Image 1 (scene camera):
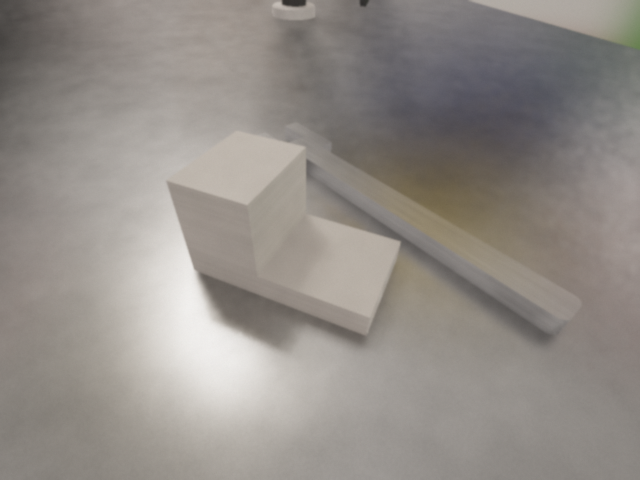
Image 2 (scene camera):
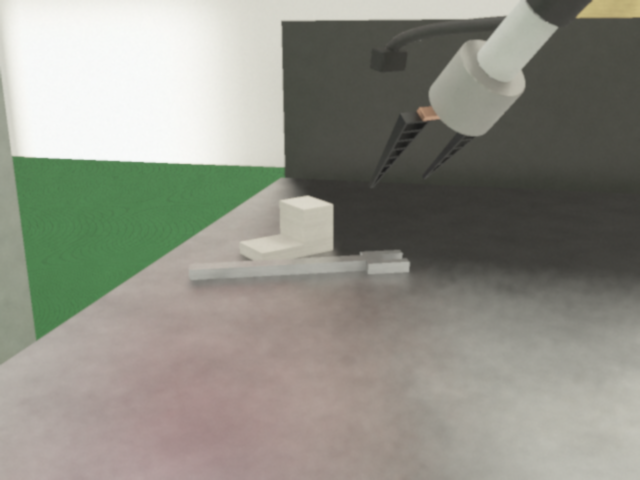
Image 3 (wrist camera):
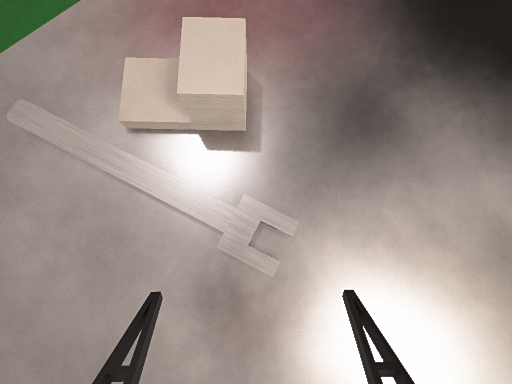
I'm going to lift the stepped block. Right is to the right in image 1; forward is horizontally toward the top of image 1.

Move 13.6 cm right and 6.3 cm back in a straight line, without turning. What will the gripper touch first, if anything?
Nothing
